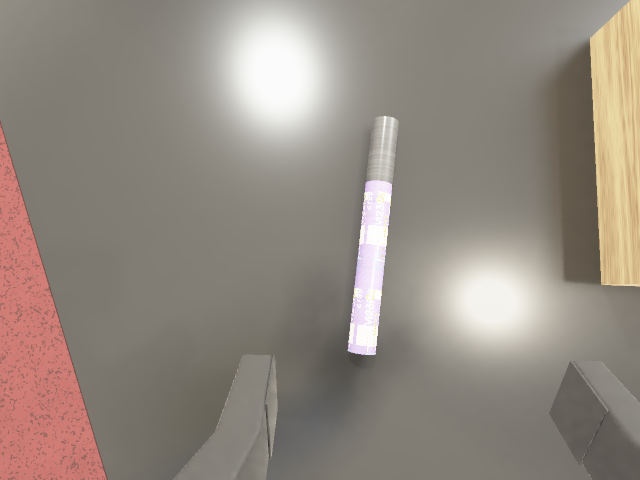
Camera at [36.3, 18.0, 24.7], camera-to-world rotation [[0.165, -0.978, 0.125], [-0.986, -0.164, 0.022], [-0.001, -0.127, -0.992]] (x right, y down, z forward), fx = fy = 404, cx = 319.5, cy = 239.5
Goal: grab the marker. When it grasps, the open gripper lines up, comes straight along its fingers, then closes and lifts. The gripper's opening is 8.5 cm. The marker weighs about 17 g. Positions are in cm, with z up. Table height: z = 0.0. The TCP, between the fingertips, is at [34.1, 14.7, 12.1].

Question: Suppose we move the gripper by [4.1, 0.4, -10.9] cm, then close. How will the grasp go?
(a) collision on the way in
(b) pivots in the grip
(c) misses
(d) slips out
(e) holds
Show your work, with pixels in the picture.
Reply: Open fingertips: [302, 268] and [448, 271]
Their height above the table: 1.2 cm
Way in: clear.
The fingers overlap it by 1.3 cm from their tips.
Width at the pads: 1.5 cm
Once gripped, the pads press on it head-on.
Weight: about 17 g
Center of mass: [373, 232]
The pads can hold that.
Answer: e
